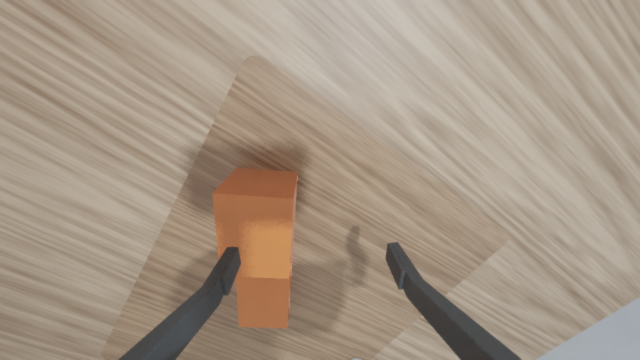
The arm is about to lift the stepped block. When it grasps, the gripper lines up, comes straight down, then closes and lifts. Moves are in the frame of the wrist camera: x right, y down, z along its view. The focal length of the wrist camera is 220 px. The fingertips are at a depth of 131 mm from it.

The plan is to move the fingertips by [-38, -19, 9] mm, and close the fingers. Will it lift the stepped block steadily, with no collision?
Yes

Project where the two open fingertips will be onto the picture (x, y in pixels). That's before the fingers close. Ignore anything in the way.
[184, 219] and [322, 216]

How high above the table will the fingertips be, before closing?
42 mm
